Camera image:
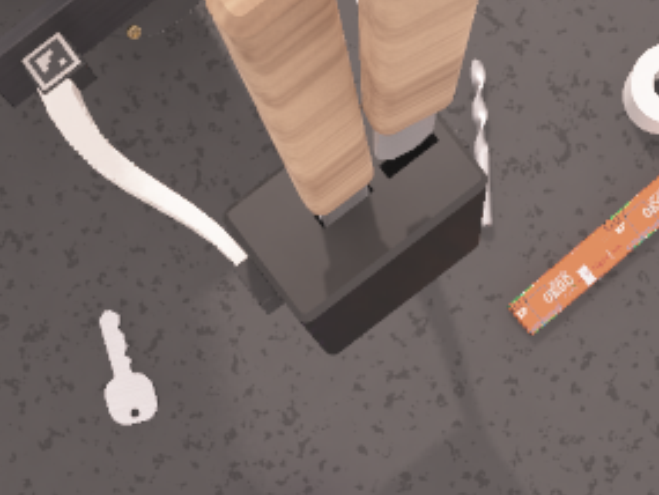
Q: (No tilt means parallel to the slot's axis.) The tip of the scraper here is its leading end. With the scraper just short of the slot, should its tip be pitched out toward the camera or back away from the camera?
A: Out toward the camera
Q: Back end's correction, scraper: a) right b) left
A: b
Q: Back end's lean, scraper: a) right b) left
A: a
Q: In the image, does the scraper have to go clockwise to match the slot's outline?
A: No.
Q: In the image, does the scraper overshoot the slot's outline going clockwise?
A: Yes.
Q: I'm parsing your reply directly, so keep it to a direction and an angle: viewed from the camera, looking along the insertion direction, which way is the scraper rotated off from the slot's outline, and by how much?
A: clockwise 9.8°
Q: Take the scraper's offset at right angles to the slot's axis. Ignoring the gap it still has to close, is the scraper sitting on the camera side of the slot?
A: Yes
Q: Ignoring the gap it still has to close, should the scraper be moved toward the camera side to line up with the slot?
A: No
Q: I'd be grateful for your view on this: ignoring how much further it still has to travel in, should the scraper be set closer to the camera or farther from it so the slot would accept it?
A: farther
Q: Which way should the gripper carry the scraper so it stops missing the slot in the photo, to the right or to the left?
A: It should carry it to the right.
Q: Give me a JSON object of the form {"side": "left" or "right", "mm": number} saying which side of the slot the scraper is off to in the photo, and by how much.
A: {"side": "left", "mm": 1.7}
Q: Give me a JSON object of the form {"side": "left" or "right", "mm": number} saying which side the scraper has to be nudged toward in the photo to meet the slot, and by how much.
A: {"side": "right", "mm": 1.7}
